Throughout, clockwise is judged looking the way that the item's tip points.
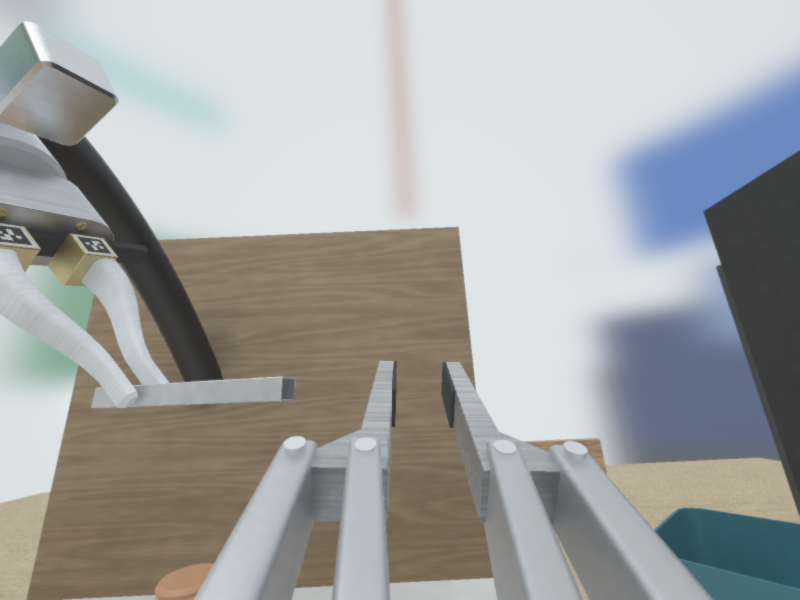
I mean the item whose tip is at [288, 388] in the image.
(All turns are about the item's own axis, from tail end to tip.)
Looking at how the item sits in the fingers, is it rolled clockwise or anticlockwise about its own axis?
Anticlockwise
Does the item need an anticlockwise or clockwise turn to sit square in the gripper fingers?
Clockwise
